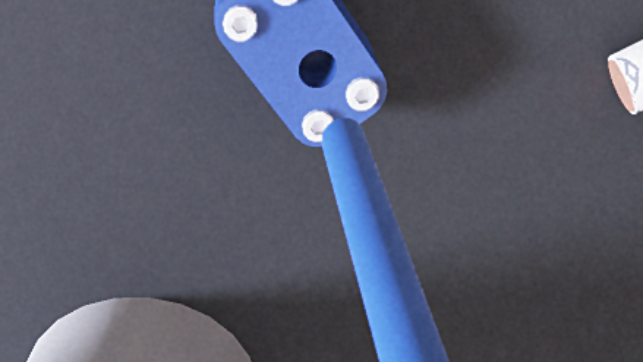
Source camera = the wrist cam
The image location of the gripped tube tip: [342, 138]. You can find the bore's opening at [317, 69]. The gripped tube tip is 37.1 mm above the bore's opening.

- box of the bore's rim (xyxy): [298, 49, 337, 88]
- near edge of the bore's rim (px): [312, 50]
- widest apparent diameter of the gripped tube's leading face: 44 px
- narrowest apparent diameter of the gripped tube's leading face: 39 px
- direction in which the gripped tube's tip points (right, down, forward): [-0.02, -0.60, 0.80]
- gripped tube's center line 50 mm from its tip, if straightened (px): [385, 300]
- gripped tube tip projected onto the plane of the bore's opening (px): [322, 64]

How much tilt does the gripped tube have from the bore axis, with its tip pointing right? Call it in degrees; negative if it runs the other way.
-1

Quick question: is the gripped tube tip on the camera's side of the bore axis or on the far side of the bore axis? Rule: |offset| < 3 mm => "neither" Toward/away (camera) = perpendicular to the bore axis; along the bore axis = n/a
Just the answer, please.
neither

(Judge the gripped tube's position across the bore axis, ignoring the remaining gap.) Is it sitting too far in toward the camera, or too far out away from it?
Too far in toward the camera
